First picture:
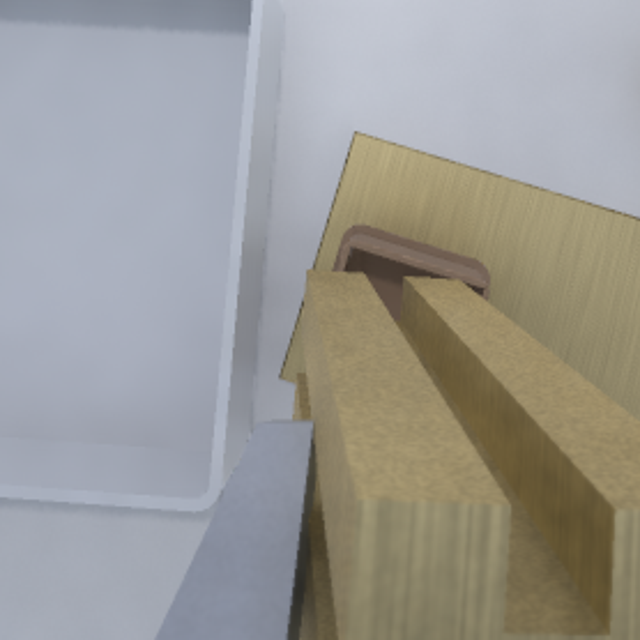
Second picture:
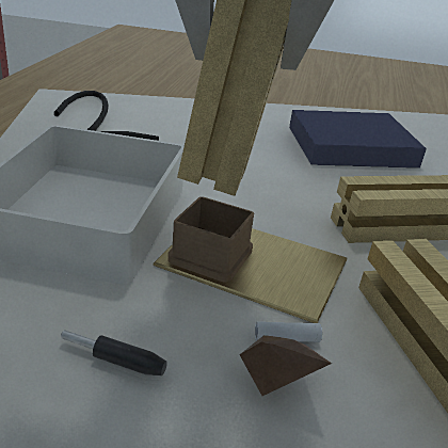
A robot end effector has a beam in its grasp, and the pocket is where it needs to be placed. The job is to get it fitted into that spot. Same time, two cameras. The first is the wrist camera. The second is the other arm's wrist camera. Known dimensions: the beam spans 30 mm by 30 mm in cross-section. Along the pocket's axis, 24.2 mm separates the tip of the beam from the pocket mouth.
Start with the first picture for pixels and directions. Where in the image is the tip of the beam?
[377, 355]

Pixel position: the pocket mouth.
[397, 337]

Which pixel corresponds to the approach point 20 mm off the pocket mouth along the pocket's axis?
[395, 357]

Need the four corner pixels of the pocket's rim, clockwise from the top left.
[350, 246], [484, 288], [445, 431], [308, 386]

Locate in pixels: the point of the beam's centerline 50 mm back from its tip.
[419, 448]

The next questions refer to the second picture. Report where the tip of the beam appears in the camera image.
[212, 173]

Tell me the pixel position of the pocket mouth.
[214, 216]

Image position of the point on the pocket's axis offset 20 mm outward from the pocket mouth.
[218, 183]

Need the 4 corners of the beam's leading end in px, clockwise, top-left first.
[192, 153], [245, 170], [234, 196], [177, 177]

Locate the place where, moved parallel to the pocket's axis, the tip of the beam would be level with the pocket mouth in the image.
[208, 214]

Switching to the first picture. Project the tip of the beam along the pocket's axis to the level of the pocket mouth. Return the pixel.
[381, 331]

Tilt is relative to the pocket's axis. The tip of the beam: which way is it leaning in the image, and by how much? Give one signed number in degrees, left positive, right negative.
9°

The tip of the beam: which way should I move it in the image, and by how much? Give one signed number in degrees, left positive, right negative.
-9°

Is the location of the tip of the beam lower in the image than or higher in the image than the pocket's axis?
Higher

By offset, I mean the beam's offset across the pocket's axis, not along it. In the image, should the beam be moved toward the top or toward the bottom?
Bottom

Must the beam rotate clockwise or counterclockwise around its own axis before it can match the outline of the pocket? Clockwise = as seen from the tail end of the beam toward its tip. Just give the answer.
Clockwise

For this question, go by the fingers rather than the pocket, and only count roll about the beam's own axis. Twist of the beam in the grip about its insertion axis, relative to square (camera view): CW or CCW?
CW

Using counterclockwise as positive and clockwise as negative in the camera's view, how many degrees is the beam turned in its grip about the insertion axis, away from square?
-5°

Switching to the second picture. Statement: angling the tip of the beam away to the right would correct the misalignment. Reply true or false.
true

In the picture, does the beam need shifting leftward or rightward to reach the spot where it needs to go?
It needs shifting rightward.

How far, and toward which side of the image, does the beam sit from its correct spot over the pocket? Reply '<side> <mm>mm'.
left 3mm
